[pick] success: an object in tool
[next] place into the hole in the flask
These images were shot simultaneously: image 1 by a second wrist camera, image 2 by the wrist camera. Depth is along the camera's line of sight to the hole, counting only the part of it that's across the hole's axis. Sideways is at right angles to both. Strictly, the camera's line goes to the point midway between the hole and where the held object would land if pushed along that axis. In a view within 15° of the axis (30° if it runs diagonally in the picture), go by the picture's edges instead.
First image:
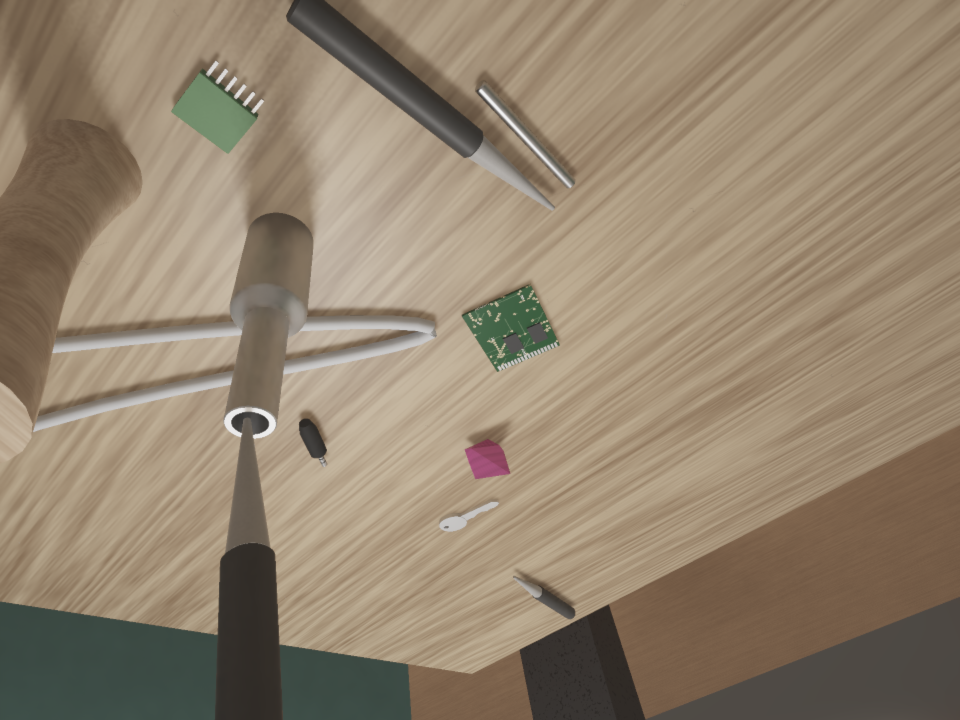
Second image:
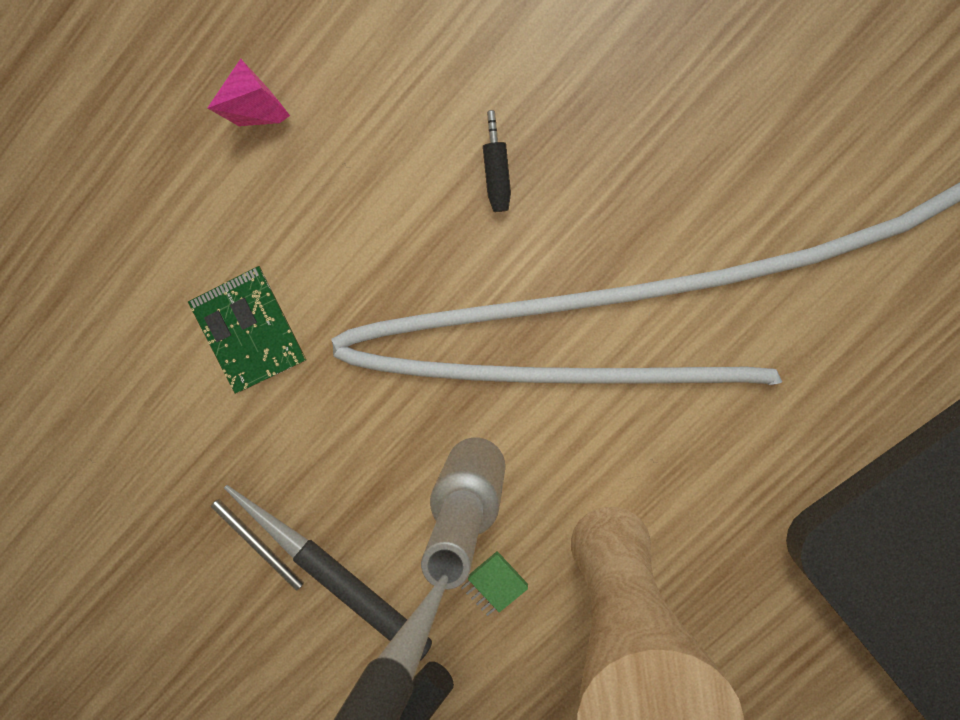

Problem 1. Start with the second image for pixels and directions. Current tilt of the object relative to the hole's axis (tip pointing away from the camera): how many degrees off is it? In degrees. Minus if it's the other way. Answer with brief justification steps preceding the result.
If it were straight, the object would be seen about 28° from end-on
It's seen about 34° from end-on
Its back end leans 34 - 28 = 6° away from the camera, so its tip points toward the camera
Answer: -6
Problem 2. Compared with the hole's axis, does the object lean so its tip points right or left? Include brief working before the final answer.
Tip at (444, 578)
50 mm back along its center line: (384, 689)
If it were straight, that would be at (414, 681)
The difference has a component of 27.0 px left
At about 4.34 px/mm, that's 27.0 / 4.34 = 6.2 mm
Its back end leans asin(6.2 / 50) = 7° that way, so its tip points right
Answer: right
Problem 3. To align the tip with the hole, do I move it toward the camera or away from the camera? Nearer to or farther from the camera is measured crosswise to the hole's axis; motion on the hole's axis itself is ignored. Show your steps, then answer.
The second image: tip at (444, 578), hole at (445, 566)
The first image: tip at (247, 420), hole at (250, 423)
Let g be the gap along the axis, d the offset away from the second image's camera, and s the offset to the right in the second image
s ≈ 0.9 mm
In the second image it looks 3.4 mm out along the axis: 0.45 g + 0.89 d = 3.4
In the first image it looks -0.9 mm out along the axis: 0.77 g - 0.64 d + 0.04 s = -0.9
Solving: g = 1.4 mm, d = 3.1 mm
Answer: toward
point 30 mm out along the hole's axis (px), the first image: (235, 509)
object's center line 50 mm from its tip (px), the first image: (248, 569)
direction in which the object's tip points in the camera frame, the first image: [-0.30, -0.63, 0.72]
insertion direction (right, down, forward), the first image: [-0.16, -0.69, 0.71]
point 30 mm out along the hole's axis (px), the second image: (429, 618)
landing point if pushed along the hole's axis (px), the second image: (445, 576)
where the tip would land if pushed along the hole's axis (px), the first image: (247, 416)
